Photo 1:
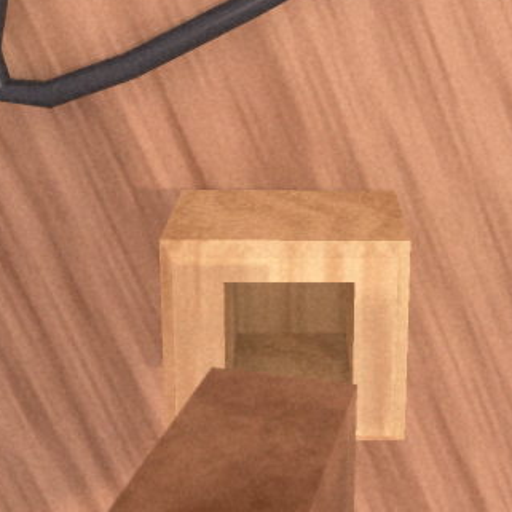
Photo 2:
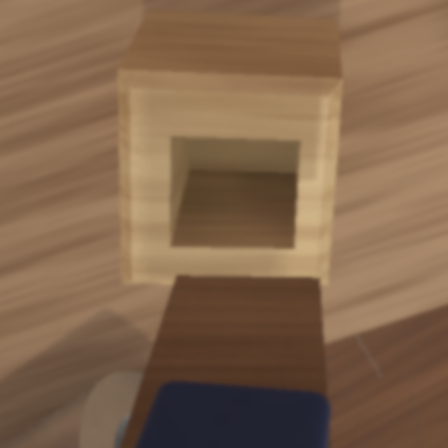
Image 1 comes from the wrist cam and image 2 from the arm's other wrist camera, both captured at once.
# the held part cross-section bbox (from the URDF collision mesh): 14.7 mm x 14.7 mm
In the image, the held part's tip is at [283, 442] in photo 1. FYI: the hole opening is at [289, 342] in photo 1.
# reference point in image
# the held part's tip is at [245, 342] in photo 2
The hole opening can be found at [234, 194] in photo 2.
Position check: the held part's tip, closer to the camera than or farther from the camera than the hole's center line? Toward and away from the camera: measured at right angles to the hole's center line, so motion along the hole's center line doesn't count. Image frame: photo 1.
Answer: closer
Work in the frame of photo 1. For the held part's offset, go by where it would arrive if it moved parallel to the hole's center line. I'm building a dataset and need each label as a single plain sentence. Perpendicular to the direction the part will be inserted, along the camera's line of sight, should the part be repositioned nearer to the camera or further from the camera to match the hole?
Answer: It should be repositioned further from the camera.
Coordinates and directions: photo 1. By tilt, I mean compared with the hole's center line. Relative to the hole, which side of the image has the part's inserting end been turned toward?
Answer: Right
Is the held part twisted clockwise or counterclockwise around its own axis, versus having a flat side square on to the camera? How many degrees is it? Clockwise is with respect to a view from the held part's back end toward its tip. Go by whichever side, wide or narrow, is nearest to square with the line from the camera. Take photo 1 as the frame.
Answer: counterclockwise, 23°
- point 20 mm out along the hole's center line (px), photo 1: [285, 423]
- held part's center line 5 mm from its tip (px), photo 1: [269, 470]
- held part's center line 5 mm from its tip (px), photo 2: [242, 366]
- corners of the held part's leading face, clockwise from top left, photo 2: [176, 274], [320, 276], [311, 408], [170, 409]
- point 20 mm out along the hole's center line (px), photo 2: [220, 286]
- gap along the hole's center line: 29.5 mm
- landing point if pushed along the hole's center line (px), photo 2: [259, 195]
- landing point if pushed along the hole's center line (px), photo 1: [289, 318]
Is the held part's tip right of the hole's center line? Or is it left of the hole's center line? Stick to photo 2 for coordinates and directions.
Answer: right
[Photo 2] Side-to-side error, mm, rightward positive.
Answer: 3.4 mm
